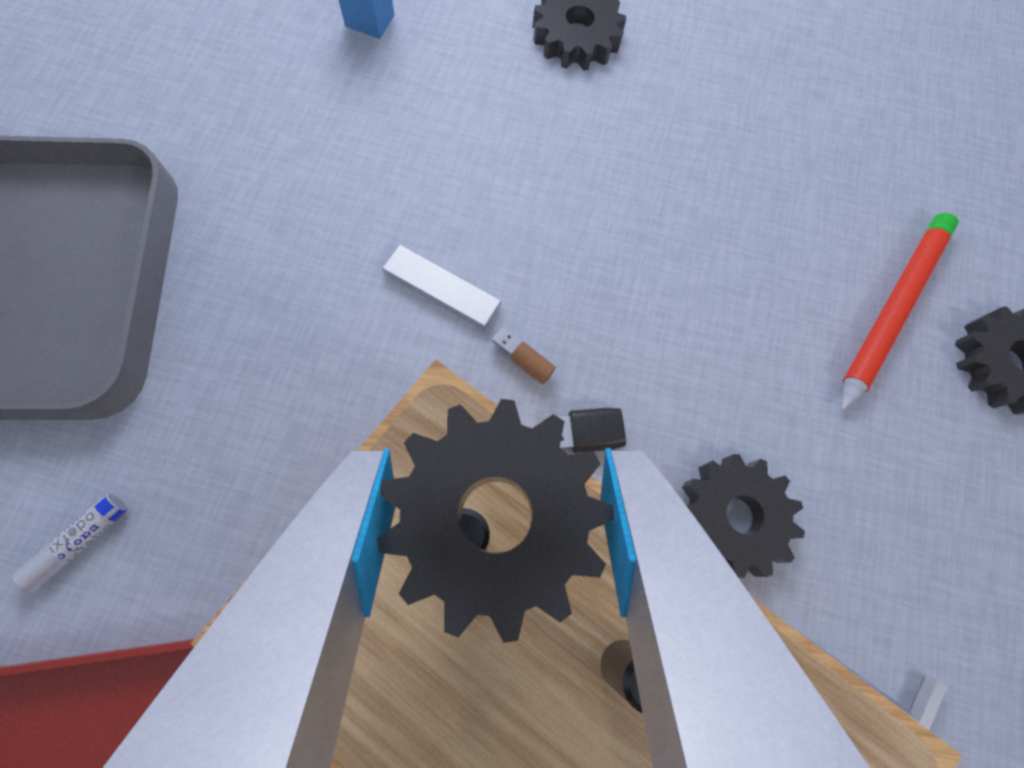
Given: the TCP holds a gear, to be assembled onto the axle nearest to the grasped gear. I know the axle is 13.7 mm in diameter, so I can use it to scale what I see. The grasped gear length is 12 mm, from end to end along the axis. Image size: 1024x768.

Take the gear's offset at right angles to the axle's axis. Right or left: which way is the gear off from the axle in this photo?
It's off to the right.
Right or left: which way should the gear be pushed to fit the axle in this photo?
It should be pushed to the left.
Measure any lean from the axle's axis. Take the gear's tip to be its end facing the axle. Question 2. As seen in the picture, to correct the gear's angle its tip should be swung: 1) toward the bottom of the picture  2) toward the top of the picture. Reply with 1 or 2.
1
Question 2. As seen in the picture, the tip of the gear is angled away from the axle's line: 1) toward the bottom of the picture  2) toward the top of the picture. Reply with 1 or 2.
2
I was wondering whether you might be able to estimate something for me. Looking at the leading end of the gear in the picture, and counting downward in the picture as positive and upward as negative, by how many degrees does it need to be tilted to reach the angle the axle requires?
+2°
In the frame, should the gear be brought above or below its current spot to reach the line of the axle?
Below
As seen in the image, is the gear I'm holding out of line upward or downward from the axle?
upward
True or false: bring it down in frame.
True
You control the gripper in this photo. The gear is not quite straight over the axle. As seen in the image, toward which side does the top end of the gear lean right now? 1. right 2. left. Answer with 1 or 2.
2
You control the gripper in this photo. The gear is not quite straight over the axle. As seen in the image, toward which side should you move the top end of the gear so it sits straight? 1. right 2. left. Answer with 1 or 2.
1
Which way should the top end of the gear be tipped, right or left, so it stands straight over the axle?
It should be tipped right.
